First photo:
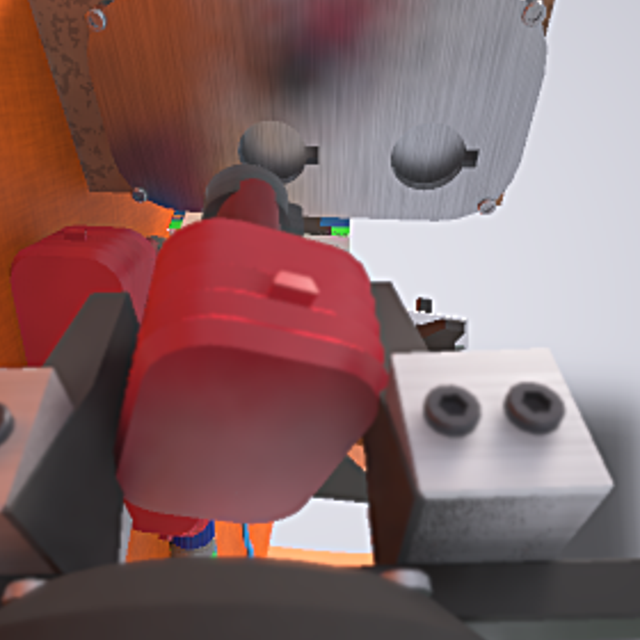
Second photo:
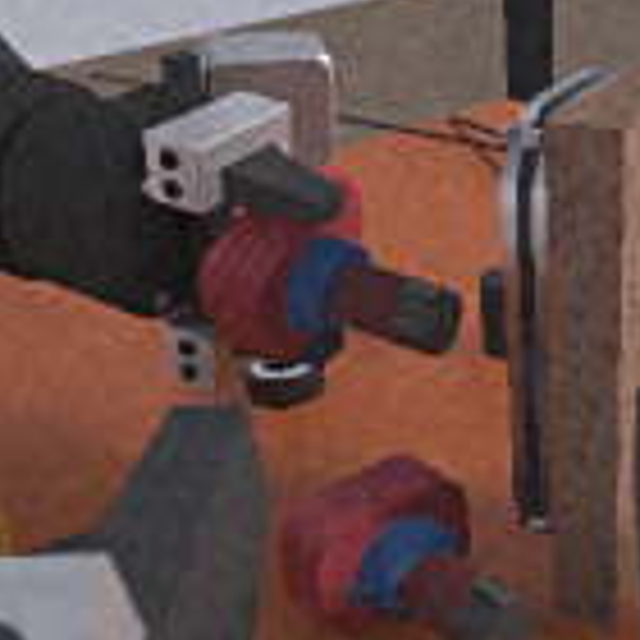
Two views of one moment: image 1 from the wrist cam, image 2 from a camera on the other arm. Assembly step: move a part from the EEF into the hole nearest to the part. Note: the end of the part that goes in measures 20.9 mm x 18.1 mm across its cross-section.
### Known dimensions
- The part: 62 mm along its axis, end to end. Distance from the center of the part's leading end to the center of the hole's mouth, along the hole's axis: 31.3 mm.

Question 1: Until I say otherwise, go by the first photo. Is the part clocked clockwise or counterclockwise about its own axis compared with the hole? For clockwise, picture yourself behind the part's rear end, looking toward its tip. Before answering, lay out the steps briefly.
Across its tip, its midline runs from (201, 187) to (290, 211)
Matched to the hole, that would run from (200, 202) to (292, 197)
So it's rolled about 22° clockwise
Answer: clockwise

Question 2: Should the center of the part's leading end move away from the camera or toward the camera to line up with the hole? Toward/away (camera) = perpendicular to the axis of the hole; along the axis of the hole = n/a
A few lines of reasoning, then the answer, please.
The first photo: tip at (246, 199), hole at (272, 154)
The second photo: tip at (447, 325), hole at (545, 356)
Let g be the gap along the axis, d the offset away from the first photo's camera, and s the offset to the right in the first photo
s ≈ -2.4 mm
In the first photo it looks 10.6 mm out along the axis: 0.48 g + 0.88 d + 0.01 s = 10.6
In the second photo it looks 26.5 mm out along the axis: 0.91 g + 0.26 d + 0.32 s = 26.5
Solving: g = 31.4 mm, d = -5.1 mm
Answer: away

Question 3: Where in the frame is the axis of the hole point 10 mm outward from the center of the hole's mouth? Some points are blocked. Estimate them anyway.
(266, 173)

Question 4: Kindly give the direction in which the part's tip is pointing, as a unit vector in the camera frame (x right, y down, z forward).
[-0.01, -0.72, 0.70]

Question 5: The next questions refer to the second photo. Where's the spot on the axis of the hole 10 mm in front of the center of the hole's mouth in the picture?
(509, 348)

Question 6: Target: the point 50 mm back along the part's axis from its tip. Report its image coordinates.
(286, 269)

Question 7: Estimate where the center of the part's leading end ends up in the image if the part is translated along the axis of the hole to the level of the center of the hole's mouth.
(555, 348)

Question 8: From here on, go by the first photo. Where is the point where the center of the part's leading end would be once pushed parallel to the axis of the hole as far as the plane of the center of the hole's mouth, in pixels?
(269, 134)
